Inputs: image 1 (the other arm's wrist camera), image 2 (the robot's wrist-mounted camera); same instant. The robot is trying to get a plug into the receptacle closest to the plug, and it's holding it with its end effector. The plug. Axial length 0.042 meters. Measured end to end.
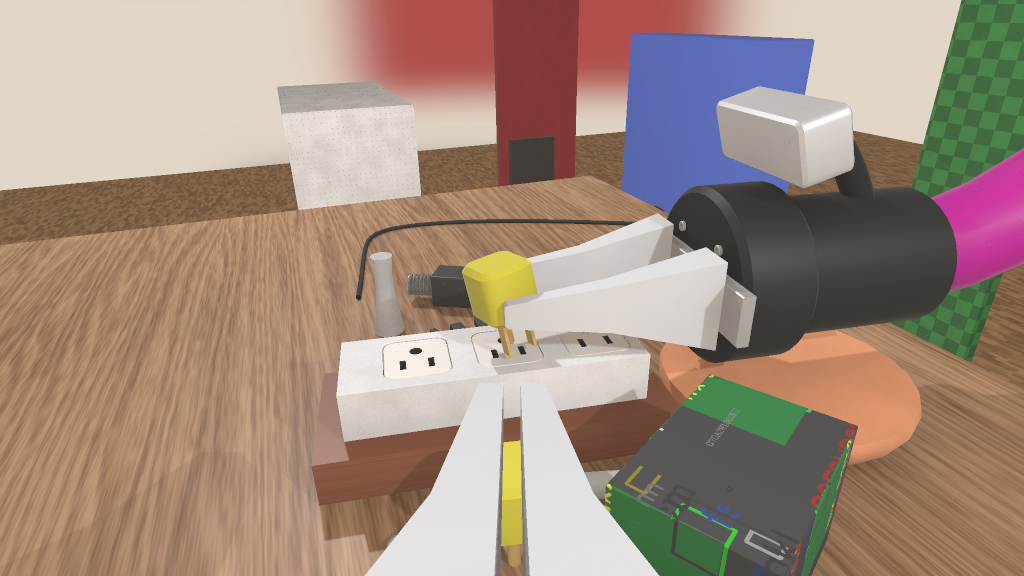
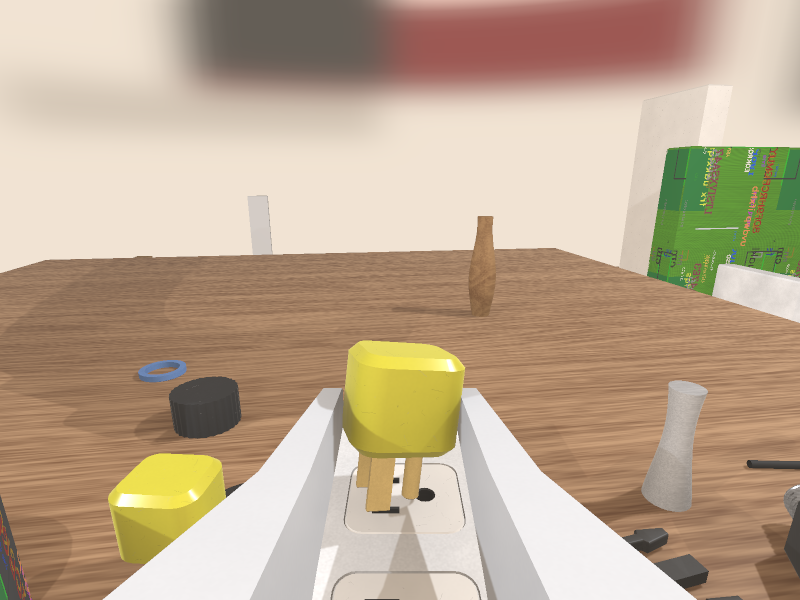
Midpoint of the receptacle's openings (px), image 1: (506, 346)
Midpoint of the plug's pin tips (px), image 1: (515, 346)
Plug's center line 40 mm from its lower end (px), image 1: (495, 266)
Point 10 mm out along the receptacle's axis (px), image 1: (505, 327)
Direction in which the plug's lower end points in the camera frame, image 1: [0.22, 0.91, 0.35]
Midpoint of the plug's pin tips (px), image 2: (389, 497)
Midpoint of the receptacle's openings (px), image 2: (404, 494)
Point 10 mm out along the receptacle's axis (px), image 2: (404, 464)
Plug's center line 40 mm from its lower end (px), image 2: (405, 356)
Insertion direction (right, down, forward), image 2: [0.00, 0.96, 0.29]
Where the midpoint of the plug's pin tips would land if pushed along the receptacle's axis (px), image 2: (389, 503)
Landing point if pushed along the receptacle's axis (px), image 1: (515, 349)
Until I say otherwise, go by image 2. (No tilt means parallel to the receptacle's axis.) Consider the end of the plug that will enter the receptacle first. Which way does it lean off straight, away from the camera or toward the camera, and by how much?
Toward the camera, 11°
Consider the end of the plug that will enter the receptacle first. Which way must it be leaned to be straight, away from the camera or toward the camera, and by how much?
Away from the camera, 11°
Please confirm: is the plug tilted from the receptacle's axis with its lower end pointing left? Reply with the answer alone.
Yes
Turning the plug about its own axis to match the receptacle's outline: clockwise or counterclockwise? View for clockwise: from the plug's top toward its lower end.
Clockwise
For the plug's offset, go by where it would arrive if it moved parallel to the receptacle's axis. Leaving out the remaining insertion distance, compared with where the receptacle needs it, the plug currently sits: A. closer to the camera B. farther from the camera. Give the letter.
A
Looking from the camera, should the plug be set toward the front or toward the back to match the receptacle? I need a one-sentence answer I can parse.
It should be set toward the back.
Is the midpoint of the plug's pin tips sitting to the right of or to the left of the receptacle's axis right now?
Left
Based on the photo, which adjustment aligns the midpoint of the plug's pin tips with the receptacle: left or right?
Right
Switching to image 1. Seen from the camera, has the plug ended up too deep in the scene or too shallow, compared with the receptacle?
Too shallow
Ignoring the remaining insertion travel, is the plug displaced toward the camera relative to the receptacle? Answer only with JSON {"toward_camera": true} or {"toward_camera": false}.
{"toward_camera": true}
